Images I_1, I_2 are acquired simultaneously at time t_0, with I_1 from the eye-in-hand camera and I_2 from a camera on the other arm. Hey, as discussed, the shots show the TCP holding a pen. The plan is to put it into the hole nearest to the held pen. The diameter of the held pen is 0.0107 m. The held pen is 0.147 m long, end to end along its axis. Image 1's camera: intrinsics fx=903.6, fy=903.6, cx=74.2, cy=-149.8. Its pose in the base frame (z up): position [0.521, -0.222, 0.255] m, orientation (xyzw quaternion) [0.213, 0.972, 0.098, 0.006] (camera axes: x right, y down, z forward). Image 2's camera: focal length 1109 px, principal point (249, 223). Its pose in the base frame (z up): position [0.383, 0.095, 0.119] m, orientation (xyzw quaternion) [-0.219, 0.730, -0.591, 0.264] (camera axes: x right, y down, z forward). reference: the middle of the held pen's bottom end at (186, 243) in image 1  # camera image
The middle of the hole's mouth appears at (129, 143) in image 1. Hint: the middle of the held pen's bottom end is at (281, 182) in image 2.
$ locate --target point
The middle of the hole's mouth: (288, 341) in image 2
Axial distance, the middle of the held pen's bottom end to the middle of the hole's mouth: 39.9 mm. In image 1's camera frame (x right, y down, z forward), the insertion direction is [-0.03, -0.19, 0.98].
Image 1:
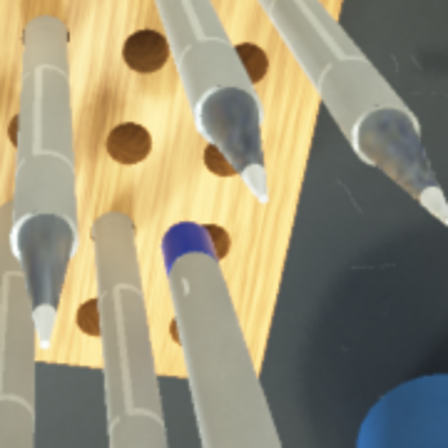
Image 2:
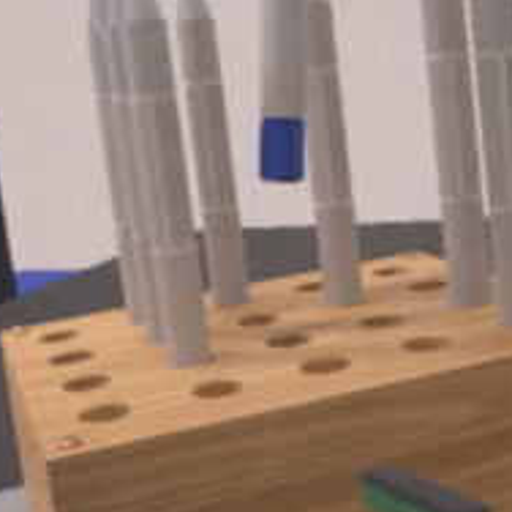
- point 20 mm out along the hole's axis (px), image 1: (137, 188)
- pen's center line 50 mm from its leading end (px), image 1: (227, 395)
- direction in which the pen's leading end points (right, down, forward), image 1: [0.00, -0.03, 1.00]
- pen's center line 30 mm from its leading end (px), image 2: (283, 51)
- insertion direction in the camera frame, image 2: [0.13, 0.98, 0.16]
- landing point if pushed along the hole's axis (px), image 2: (302, 348)
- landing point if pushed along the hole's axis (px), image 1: (162, 145)
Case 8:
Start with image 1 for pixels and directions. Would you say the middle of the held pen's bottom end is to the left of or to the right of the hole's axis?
right
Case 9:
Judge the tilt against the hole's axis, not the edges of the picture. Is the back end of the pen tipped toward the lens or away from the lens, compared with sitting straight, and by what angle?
Toward the lens, 10°
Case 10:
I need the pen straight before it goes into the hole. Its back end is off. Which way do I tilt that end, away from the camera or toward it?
Away from the camera.
